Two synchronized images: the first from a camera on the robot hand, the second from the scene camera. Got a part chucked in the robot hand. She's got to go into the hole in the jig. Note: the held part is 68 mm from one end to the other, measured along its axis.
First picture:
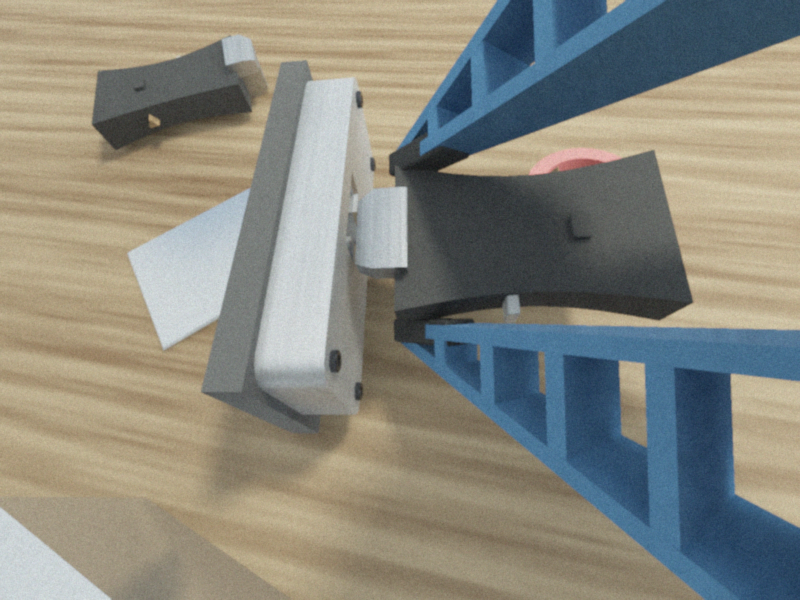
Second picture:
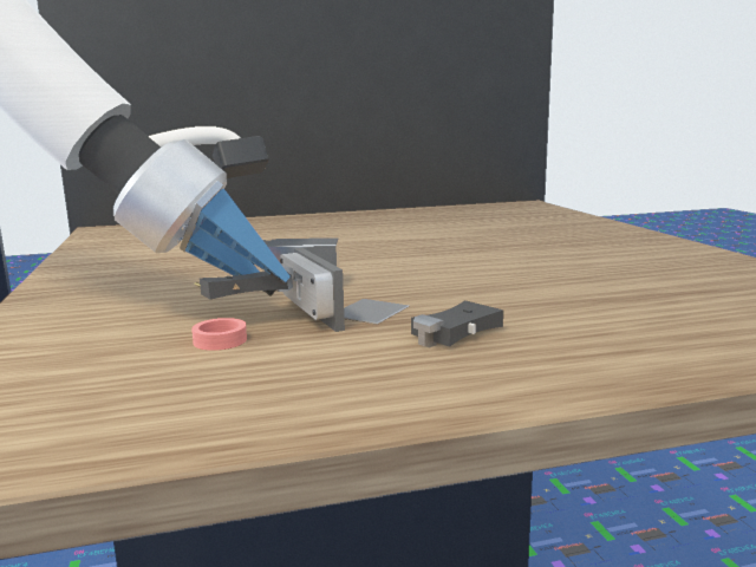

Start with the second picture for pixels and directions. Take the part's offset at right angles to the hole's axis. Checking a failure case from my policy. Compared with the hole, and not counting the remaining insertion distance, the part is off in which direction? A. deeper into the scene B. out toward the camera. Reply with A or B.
A
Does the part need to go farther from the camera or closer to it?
Closer to the camera, by 7.2 mm.
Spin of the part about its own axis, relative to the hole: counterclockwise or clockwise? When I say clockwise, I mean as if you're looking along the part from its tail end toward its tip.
Counterclockwise
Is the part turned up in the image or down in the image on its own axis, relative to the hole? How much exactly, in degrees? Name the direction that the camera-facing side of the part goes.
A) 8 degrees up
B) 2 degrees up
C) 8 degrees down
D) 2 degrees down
A
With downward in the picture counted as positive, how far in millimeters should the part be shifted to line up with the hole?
+7.8 mm
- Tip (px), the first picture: (362, 247)
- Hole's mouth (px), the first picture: (357, 232)
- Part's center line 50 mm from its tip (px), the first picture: (574, 238)
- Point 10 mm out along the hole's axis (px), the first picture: (394, 230)
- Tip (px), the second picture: (290, 277)
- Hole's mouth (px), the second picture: (298, 286)
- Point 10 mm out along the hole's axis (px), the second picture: (286, 287)
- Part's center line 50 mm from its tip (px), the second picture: (228, 285)
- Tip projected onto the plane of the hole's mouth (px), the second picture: (294, 277)
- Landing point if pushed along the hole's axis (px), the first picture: (350, 248)
